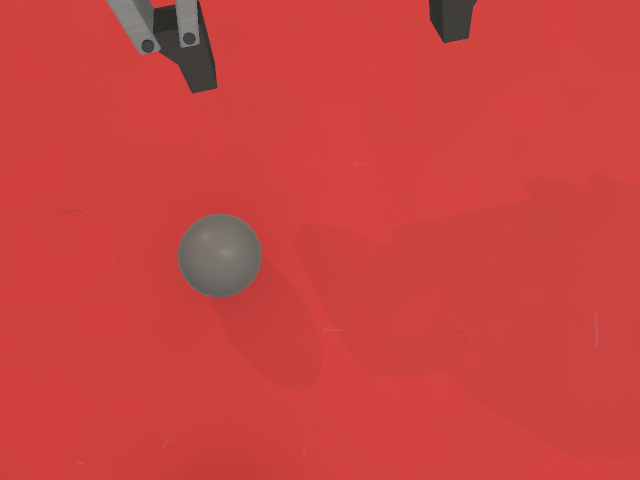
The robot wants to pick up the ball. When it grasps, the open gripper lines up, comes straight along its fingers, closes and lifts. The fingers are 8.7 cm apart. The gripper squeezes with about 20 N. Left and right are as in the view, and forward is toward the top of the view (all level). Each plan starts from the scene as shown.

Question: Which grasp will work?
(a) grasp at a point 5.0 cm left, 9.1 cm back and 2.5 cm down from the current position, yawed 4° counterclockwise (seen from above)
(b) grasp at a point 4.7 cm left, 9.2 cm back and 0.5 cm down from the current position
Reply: (a)

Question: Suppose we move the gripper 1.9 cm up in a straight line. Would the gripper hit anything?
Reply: No

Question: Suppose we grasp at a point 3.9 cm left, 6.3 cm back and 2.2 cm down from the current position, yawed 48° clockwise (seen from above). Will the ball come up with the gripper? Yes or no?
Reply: No

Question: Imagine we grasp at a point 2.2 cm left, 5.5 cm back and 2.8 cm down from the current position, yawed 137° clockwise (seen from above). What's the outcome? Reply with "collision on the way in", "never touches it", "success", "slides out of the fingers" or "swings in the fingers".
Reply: collision on the way in

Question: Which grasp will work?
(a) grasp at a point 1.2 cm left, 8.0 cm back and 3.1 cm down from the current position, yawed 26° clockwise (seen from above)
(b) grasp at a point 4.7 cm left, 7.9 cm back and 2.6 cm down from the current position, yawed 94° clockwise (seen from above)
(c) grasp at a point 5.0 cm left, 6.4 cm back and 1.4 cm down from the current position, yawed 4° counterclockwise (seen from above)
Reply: (b)

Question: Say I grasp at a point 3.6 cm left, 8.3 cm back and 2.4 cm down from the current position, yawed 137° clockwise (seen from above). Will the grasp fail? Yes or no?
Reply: Yes
